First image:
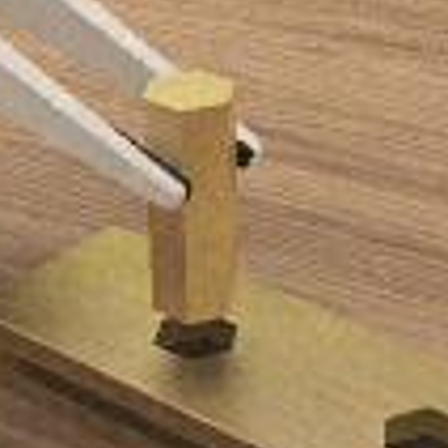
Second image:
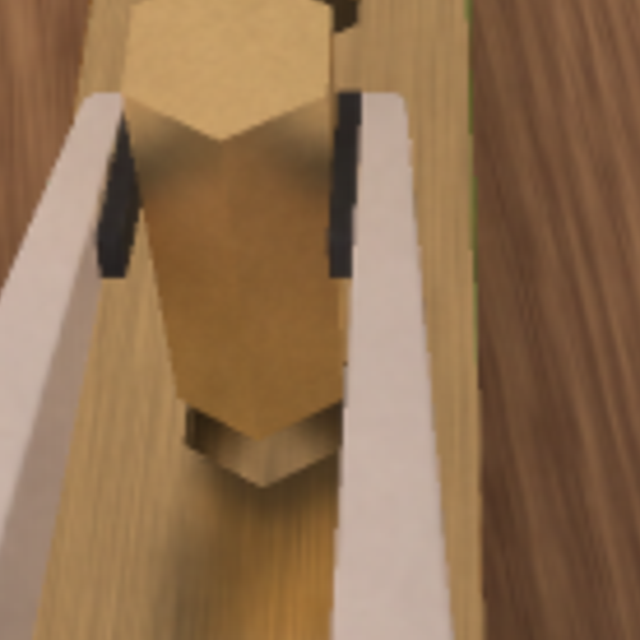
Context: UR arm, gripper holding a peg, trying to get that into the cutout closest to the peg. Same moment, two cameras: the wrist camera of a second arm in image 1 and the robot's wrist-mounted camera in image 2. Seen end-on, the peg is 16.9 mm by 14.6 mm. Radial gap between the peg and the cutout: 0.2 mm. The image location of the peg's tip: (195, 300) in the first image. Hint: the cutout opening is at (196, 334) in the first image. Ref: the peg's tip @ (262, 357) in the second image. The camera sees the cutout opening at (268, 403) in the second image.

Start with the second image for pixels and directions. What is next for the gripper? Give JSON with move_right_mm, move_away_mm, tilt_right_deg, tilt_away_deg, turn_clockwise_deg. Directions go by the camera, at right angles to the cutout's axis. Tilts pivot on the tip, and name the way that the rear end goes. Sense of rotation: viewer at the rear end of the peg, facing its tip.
{"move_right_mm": 0.0, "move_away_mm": -0.1, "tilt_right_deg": 0, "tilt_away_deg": 0, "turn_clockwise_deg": 0}
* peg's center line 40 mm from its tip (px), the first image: (189, 100)
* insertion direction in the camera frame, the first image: [-0.01, 0.85, 0.53]
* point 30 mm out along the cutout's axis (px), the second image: (245, 212)
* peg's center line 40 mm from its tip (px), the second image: (230, 66)
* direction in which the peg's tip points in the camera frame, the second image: [-0.01, 0.64, 0.77]
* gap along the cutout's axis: 7.8 mm
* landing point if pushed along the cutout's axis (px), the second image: (268, 402)
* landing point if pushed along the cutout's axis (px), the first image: (196, 335)
